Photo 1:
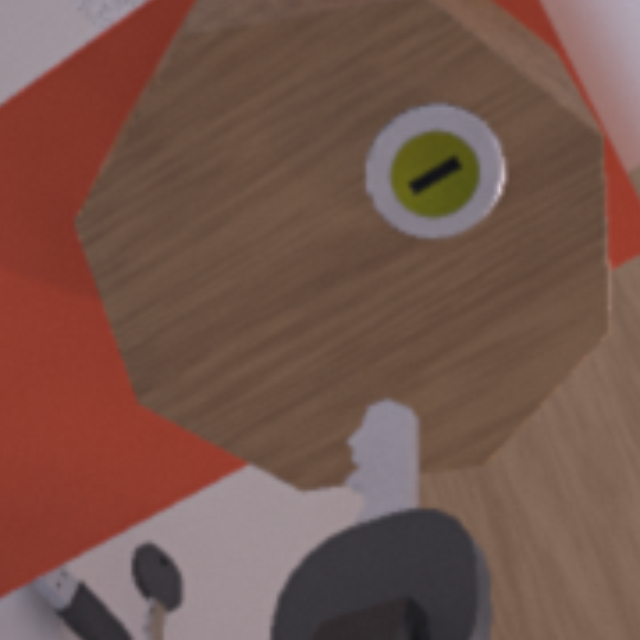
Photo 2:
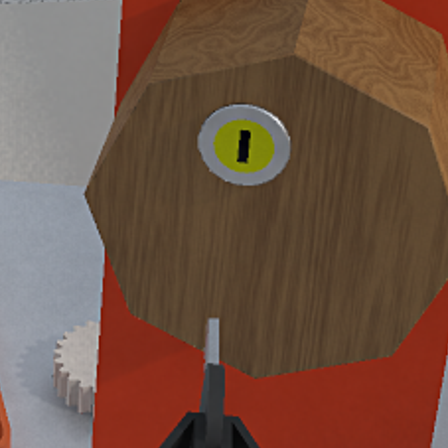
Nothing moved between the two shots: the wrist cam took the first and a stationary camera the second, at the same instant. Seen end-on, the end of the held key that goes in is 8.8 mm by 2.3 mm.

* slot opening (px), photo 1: (435, 175)
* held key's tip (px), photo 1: (382, 408)
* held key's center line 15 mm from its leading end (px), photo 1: (380, 500)
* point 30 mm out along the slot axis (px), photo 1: (449, 254)
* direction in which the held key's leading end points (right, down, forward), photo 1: [0.01, -0.74, 0.67]
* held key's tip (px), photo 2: (212, 323)
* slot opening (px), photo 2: (244, 146)
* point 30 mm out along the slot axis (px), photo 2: (225, 211)
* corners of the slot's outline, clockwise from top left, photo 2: (240, 129), (251, 131), (247, 163), (236, 161)
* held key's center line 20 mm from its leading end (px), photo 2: (210, 389)
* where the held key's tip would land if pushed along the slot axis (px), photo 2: (247, 194)
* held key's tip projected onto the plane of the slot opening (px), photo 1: (373, 226)
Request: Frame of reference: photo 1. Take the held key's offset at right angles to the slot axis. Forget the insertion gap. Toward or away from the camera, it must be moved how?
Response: Toward the camera
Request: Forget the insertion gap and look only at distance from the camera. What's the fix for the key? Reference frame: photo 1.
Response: Move it toward the camera.
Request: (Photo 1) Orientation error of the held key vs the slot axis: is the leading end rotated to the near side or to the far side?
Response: near side
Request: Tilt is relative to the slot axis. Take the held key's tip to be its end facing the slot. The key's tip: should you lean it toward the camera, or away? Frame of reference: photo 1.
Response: away
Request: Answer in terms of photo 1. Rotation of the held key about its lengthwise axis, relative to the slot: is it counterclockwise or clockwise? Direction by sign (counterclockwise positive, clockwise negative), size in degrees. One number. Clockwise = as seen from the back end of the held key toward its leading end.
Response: -3
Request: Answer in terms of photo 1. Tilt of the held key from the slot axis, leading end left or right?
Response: right
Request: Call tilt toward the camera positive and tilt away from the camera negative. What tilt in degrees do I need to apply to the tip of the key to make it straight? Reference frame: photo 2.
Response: -7°
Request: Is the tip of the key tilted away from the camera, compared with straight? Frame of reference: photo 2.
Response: No
